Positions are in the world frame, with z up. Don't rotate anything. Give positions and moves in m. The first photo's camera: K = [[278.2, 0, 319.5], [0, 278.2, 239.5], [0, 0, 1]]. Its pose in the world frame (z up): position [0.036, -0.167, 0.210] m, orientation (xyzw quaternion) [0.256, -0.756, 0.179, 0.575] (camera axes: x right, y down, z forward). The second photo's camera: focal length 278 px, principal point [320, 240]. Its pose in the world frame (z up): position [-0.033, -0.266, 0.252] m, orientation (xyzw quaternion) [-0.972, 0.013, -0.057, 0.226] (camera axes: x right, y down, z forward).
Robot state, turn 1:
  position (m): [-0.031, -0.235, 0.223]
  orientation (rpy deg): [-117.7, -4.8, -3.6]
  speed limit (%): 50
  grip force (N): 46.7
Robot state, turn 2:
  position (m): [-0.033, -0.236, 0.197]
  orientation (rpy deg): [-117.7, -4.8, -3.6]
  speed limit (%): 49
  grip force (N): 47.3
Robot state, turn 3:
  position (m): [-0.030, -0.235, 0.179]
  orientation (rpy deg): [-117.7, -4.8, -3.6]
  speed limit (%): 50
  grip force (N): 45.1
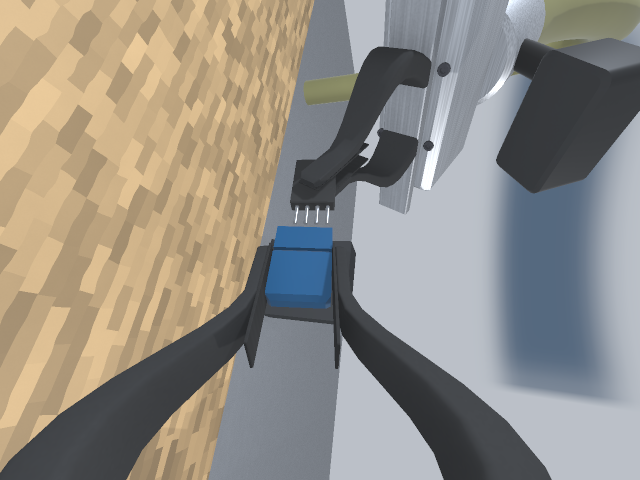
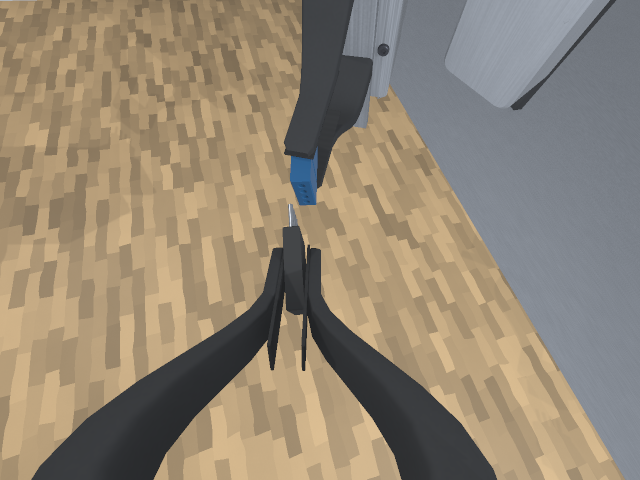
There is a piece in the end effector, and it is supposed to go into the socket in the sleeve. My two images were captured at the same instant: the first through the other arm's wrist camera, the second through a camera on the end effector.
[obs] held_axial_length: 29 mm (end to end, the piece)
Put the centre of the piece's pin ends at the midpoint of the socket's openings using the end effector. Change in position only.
[0.003, 0.006, 0.000]

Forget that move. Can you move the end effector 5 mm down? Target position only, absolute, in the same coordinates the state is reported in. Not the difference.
[-0.030, -0.235, 0.174]

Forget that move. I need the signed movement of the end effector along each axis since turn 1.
[0.001, 0.000, -0.044]
